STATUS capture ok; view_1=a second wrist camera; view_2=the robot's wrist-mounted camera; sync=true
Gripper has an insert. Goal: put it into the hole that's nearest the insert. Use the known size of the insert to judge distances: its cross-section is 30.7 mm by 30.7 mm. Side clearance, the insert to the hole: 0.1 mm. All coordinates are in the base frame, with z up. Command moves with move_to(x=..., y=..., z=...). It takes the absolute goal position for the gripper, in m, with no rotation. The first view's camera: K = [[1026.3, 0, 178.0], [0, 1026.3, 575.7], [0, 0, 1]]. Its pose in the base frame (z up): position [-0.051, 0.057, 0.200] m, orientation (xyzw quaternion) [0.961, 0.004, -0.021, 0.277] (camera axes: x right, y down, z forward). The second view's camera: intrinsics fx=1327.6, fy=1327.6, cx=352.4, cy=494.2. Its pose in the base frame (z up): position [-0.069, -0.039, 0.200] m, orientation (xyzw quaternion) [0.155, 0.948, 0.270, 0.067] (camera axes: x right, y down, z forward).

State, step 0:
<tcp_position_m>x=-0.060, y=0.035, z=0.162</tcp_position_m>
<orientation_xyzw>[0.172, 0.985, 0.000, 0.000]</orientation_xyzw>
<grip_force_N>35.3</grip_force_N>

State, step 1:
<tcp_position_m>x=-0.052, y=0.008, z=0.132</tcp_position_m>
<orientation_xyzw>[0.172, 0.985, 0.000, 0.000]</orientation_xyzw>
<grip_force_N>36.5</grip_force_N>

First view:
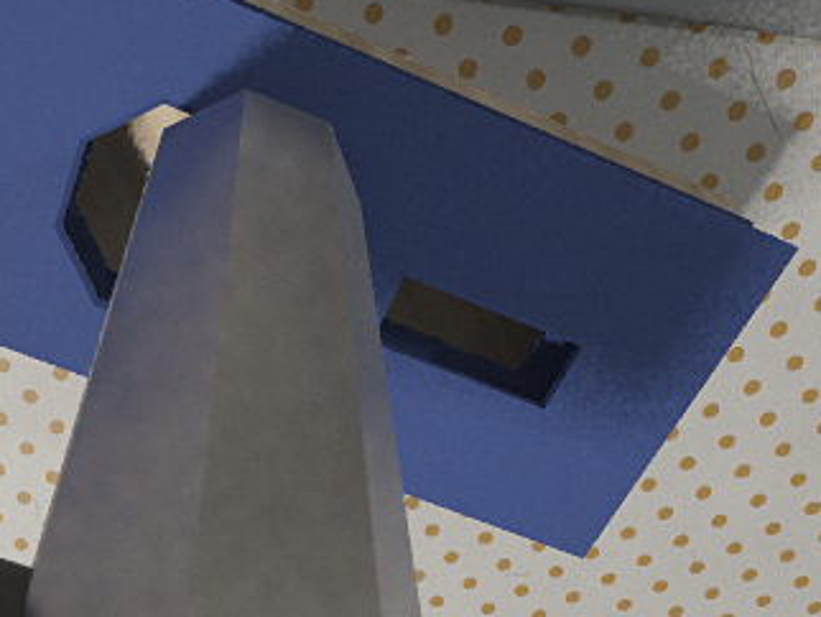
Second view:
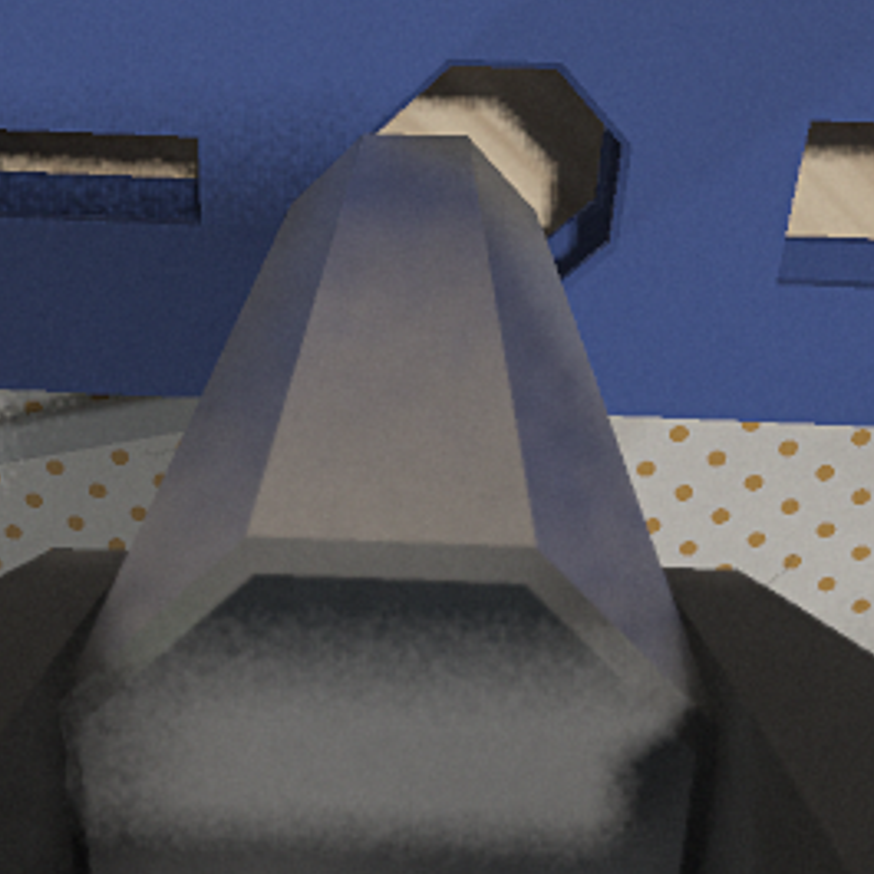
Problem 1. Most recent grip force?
36.5 N
